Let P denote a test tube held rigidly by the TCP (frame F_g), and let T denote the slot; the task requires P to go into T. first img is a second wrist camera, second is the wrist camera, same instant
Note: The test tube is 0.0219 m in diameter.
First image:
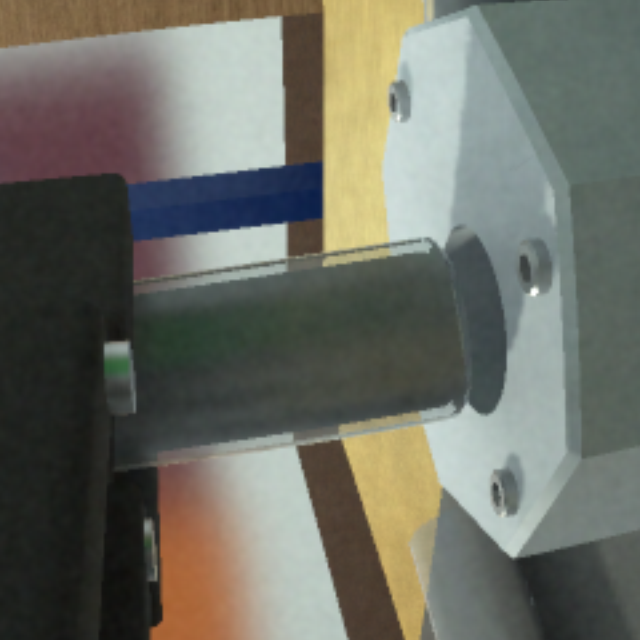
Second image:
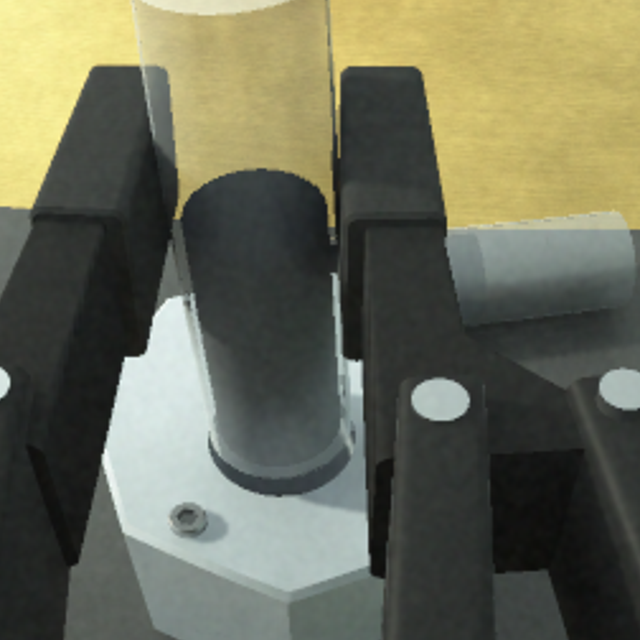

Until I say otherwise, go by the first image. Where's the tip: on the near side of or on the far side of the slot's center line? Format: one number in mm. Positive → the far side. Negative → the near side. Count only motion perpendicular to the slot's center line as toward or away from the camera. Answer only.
-0.4
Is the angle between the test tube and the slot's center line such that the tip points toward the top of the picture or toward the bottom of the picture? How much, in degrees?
up, 1°
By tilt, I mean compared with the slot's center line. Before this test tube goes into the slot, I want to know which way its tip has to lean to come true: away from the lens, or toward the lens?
Away from the lens
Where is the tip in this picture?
[446, 326]
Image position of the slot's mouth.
[471, 320]
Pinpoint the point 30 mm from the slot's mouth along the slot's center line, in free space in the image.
[224, 356]
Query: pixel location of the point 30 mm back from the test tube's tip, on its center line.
[196, 366]
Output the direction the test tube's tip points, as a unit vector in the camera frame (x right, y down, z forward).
[0.99, -0.14, -0.04]
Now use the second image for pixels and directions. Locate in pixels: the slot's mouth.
[281, 435]
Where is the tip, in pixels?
[280, 425]
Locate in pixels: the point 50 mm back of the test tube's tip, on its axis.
[248, 165]
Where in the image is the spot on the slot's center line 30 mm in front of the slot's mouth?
[274, 306]
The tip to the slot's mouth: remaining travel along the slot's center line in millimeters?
3.3 mm
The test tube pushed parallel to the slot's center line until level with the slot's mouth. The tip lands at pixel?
[281, 438]
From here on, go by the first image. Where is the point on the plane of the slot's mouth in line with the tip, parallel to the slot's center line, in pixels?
[472, 322]
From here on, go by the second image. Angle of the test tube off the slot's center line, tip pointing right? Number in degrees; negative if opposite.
3
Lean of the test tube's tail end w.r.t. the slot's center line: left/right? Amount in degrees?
left, 3°
